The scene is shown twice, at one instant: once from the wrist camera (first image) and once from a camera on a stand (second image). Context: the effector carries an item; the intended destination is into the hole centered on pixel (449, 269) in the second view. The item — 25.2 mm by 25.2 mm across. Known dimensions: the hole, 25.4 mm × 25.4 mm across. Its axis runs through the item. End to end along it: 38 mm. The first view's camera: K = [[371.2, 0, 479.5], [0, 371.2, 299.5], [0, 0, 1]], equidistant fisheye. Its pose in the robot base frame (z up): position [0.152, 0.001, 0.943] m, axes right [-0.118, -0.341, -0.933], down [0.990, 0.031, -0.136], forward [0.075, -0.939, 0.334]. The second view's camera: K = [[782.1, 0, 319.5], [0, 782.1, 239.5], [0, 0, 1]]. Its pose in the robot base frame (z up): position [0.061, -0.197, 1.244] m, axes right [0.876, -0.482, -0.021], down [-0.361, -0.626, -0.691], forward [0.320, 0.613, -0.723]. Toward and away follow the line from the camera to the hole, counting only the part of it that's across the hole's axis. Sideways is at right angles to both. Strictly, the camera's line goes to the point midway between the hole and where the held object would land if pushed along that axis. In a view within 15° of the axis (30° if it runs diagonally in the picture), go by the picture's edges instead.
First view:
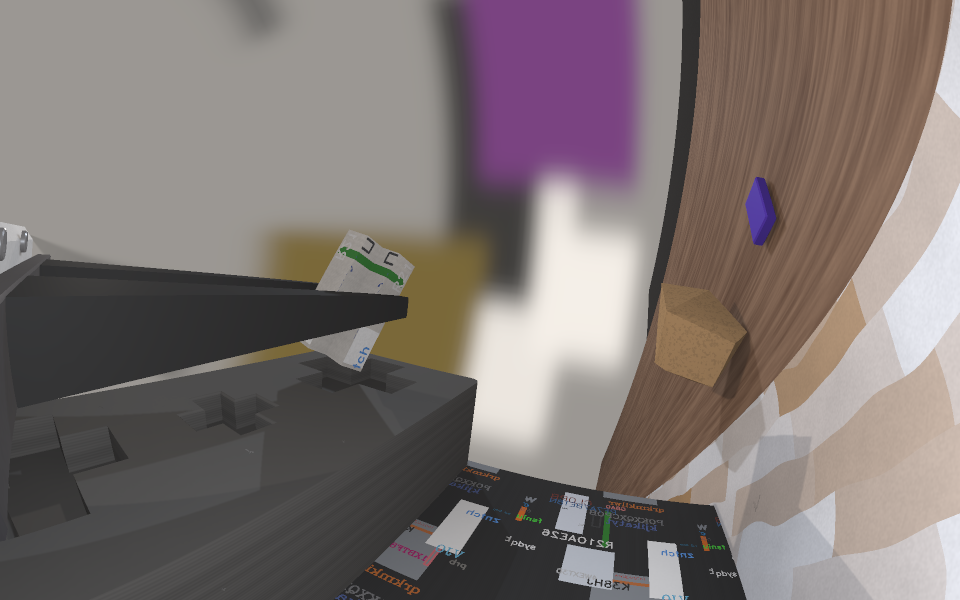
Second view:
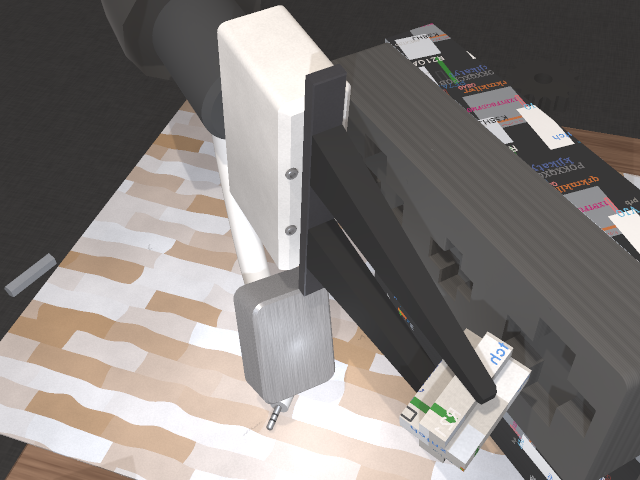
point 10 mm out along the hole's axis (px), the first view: (227, 373)
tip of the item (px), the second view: (497, 354)
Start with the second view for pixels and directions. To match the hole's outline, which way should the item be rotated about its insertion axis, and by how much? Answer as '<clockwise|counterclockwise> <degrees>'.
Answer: counterclockwise 7
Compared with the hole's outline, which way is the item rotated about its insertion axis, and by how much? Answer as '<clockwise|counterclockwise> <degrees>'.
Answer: clockwise 7
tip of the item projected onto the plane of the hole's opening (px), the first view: (326, 379)
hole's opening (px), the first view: (229, 410)
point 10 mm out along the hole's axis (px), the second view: (427, 279)
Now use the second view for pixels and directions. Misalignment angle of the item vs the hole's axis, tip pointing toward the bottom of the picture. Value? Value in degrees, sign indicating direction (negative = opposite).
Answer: -24
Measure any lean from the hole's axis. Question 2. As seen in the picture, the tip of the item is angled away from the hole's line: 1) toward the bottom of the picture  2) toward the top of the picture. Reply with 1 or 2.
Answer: 2
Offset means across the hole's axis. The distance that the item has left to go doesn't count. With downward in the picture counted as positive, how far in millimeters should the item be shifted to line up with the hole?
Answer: -33.9 mm
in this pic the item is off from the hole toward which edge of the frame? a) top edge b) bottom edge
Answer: b
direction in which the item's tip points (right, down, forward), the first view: [-0.44, 0.88, -0.18]
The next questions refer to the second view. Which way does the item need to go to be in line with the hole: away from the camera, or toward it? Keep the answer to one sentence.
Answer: It needs to go away from the camera.
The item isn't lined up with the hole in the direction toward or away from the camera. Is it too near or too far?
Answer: Too near
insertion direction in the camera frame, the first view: [-0.12, 0.99, 0.08]
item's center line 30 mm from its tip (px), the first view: (368, 271)
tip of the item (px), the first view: (327, 352)
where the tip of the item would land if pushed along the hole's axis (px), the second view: (519, 343)
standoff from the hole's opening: 9.5 mm
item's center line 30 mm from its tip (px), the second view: (446, 424)
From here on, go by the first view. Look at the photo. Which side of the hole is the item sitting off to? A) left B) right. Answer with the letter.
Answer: B
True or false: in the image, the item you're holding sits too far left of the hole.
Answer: False
